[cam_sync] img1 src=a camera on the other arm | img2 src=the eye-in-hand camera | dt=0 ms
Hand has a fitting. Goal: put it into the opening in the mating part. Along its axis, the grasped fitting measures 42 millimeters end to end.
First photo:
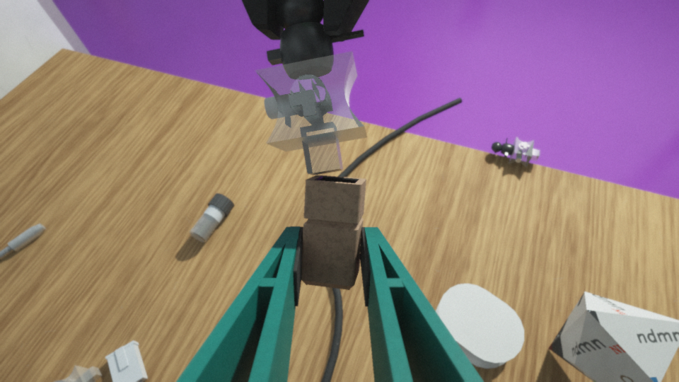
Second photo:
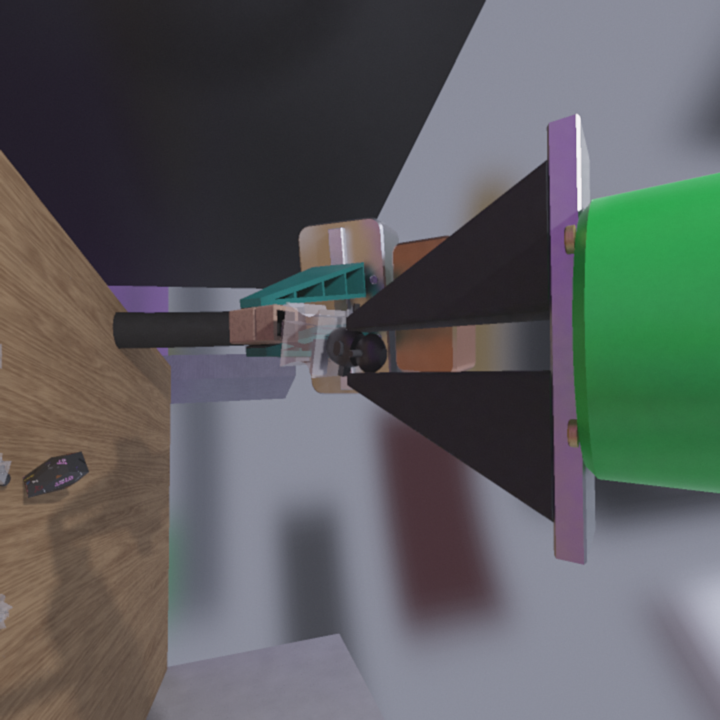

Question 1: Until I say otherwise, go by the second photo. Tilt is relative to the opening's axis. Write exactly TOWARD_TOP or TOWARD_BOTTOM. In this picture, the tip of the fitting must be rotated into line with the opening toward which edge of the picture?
TOWARD_BOTTOM

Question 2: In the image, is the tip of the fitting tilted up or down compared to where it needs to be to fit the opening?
up

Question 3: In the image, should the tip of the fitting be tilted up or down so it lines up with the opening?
down

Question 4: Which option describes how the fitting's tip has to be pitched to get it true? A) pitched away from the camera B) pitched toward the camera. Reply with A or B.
B

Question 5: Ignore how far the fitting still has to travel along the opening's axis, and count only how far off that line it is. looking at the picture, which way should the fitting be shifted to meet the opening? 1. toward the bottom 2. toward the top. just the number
2

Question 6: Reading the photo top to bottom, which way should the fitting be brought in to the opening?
Toward the top

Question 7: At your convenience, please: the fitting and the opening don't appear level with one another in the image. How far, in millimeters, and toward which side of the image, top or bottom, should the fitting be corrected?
Toward the top, 2.7 mm
